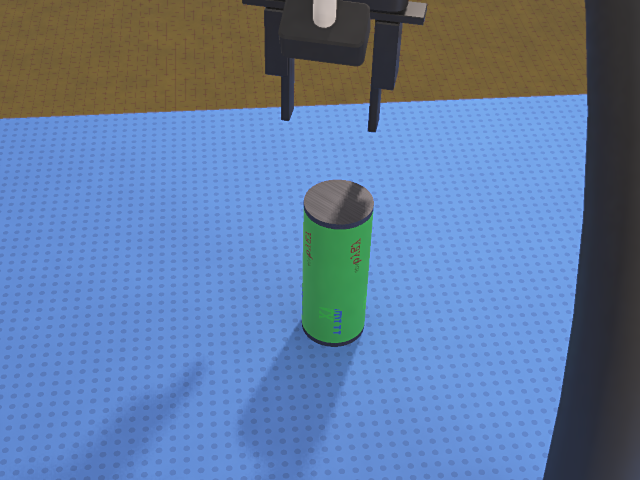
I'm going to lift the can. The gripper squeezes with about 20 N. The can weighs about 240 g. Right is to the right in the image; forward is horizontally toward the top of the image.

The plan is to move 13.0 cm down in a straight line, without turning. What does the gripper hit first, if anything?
Nothing
